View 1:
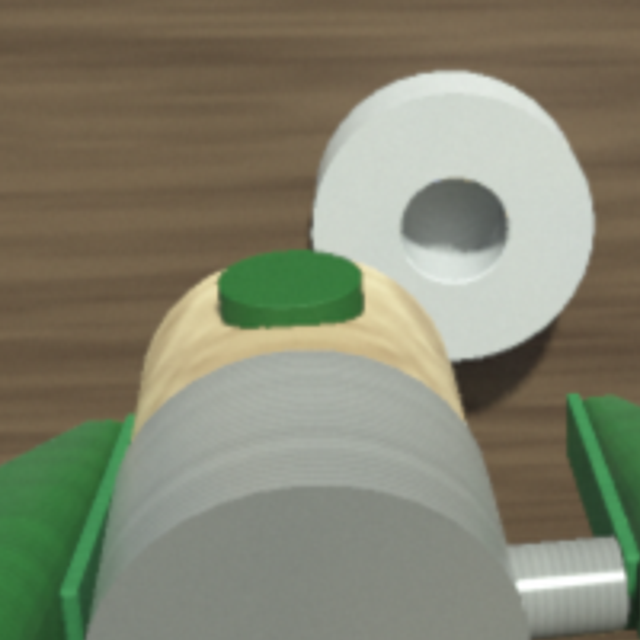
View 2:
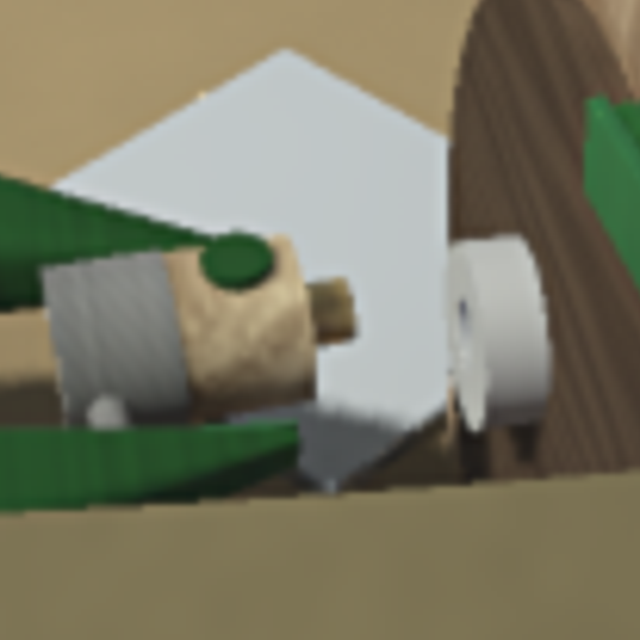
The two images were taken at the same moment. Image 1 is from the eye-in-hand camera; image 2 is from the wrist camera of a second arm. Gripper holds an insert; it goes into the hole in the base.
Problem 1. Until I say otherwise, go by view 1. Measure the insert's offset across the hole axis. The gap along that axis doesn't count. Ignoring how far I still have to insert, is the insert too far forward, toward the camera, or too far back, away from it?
It's too far back.

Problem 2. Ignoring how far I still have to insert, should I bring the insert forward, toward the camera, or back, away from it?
I should bring it forward.

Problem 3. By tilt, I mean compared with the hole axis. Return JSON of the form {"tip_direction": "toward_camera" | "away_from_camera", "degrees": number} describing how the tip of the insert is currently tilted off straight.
{"tip_direction": "toward_camera", "degrees": 2}

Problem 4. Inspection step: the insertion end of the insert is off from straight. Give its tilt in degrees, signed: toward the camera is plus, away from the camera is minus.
2°

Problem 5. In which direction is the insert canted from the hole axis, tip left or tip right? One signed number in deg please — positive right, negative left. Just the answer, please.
-3

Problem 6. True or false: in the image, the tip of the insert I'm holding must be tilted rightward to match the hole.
True

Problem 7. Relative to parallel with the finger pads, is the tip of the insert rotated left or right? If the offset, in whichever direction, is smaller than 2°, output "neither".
left

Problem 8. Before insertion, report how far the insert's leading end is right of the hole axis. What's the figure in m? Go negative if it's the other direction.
-0.011

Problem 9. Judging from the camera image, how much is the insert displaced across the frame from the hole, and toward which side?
11 mm toward the left
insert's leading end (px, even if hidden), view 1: (298, 353)
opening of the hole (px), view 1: (454, 231)
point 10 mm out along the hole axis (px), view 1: (464, 279)
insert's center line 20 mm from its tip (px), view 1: (305, 512)
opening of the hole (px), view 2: (464, 336)
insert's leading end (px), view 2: (350, 308)
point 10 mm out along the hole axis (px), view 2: (375, 345)
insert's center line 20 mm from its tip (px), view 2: (178, 337)
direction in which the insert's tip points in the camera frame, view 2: [0.98, -0.15, 0.16]
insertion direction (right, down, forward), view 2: [0.99, -0.08, 0.14]
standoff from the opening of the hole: 0.011 m
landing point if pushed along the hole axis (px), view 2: (441, 299)
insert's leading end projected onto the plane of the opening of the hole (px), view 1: (303, 295)

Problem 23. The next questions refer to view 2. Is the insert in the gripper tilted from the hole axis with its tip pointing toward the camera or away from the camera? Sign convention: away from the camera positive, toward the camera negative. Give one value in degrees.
1
